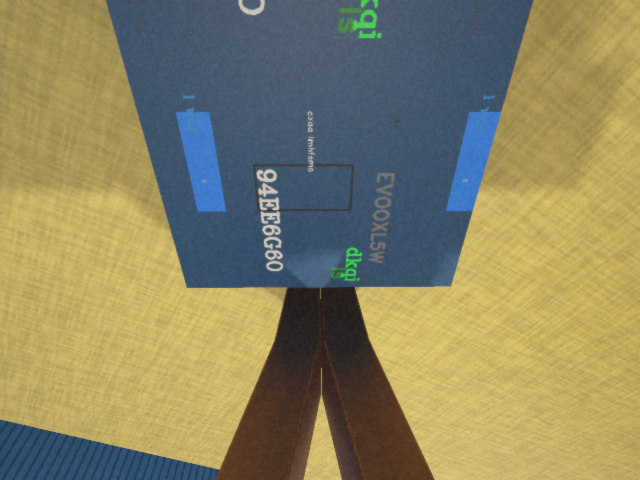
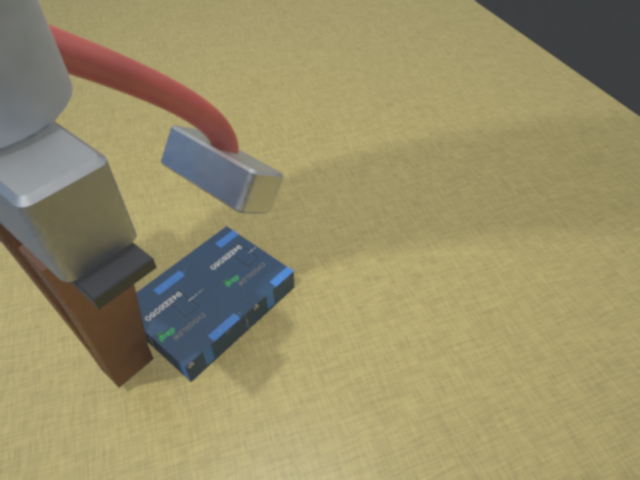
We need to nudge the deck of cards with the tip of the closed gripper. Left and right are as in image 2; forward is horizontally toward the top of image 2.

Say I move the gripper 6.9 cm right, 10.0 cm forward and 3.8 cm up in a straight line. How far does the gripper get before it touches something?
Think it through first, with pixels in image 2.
Path of the gripper's tip: [127, 363] to [257, 196]
Height above the table: 1.0 cm to 4.8 cm
After 0.7 cm, a finger hits the deck of cards at [151, 335].
Answer: About 0.7 cm
